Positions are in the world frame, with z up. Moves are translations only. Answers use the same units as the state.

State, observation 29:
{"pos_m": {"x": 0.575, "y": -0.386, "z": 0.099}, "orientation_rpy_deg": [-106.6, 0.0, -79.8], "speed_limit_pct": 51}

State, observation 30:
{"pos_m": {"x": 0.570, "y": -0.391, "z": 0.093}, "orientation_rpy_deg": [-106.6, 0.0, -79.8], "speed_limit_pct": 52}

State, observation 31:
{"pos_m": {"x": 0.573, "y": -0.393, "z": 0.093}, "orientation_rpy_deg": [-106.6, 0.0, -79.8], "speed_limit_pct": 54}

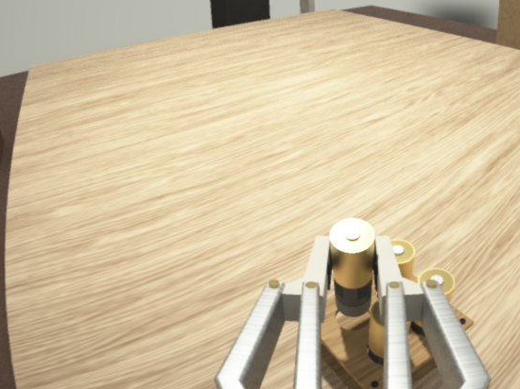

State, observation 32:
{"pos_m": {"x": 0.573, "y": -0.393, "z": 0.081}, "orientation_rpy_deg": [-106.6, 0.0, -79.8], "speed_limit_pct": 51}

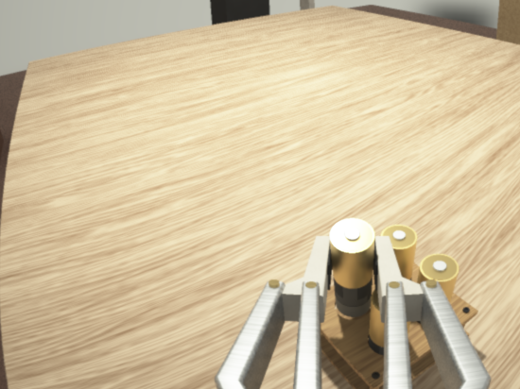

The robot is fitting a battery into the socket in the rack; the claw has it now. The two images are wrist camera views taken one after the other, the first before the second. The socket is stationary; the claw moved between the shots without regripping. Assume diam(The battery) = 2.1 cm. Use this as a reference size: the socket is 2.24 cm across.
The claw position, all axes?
{"x": 0.573, "y": -0.393, "z": 0.081}

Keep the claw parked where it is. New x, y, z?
{"x": 0.573, "y": -0.393, "z": 0.081}

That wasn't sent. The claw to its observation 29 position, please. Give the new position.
{"x": 0.575, "y": -0.386, "z": 0.099}
